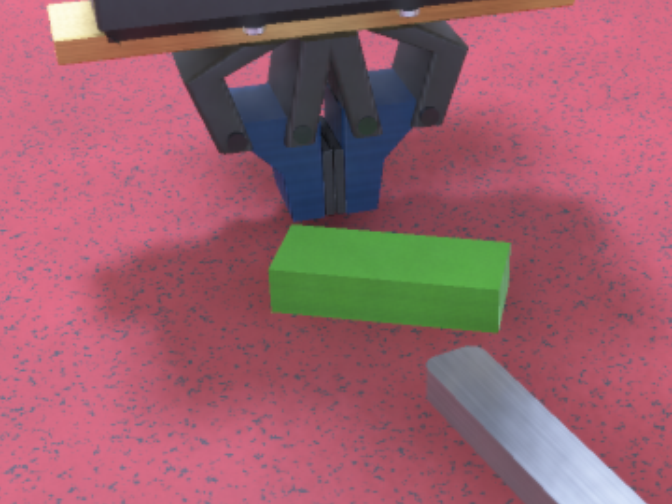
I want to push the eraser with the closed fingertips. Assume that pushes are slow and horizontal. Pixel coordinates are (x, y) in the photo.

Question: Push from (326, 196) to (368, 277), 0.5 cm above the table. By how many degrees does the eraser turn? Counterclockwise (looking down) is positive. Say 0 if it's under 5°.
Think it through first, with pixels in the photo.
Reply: In the photo, it goes mostly down.
The center of mass is at (391, 277).
The push's line passes left of the center of mass.
Pushing down, left of the center of mass, turns it counterclockwise.
Answer: 27
